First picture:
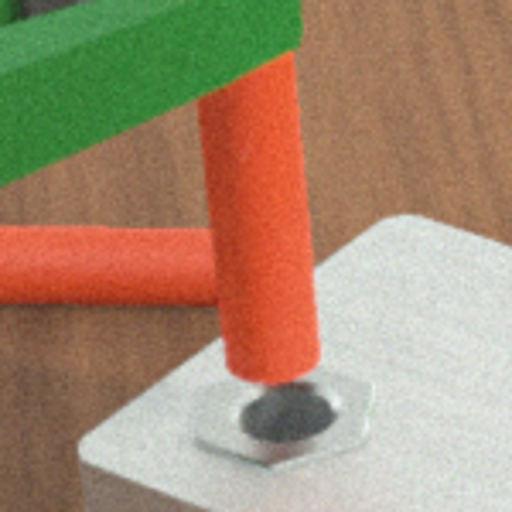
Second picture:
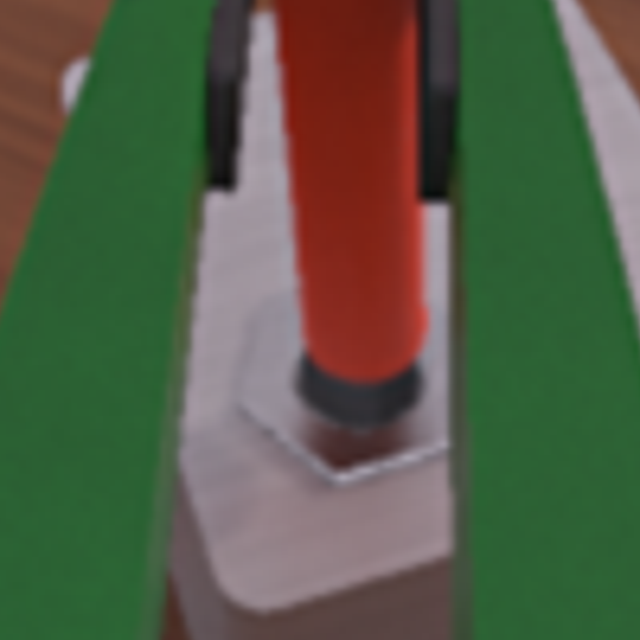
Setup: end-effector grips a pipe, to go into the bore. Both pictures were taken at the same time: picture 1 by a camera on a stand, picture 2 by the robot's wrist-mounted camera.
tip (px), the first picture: [273, 359]
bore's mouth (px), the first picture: [285, 411]
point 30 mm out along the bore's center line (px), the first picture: [269, 225]
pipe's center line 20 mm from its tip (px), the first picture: [260, 230]
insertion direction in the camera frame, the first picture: [-0.03, 0.87, 0.50]
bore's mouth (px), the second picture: [359, 366]
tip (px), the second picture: [364, 325]
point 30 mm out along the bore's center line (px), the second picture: [364, 186]
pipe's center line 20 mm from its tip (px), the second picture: [357, 200]
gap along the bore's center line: 9.4 mm
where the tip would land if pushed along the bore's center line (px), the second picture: [362, 378]
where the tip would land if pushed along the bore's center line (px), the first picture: [278, 415]

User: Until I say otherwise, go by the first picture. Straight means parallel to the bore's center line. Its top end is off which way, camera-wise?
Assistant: Away from the camera.

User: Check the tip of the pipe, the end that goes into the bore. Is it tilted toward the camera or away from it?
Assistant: Toward the camera
